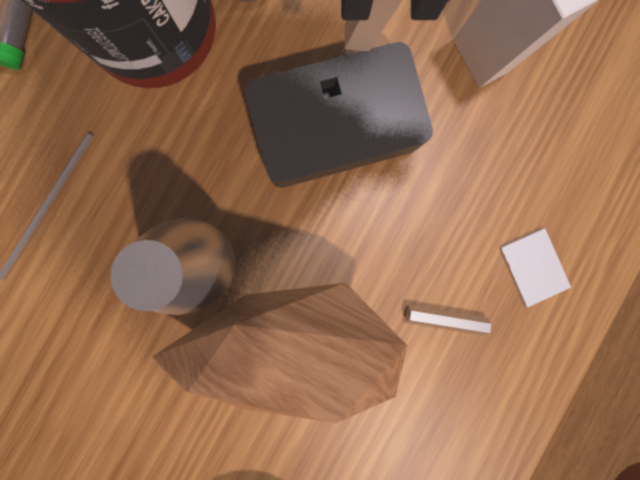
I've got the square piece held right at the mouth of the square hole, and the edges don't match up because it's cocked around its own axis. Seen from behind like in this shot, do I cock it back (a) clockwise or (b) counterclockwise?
b
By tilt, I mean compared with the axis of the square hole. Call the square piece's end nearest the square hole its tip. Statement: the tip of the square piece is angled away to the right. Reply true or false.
false
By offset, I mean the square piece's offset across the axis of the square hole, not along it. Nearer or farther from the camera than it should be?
nearer
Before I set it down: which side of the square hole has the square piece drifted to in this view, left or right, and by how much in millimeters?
Right, 5.0 millimeters
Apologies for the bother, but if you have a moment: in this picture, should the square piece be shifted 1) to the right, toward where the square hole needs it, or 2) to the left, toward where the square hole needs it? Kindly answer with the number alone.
2
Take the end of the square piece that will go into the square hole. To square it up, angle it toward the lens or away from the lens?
Away from the lens
